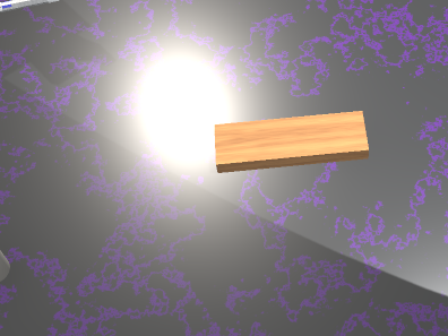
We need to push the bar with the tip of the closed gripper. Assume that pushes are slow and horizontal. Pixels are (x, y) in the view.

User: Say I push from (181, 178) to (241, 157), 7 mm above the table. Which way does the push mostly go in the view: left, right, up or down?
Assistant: right

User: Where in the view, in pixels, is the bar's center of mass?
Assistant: (291, 141)

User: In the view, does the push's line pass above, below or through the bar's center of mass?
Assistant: Through it

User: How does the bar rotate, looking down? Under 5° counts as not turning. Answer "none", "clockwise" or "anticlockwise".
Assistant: none
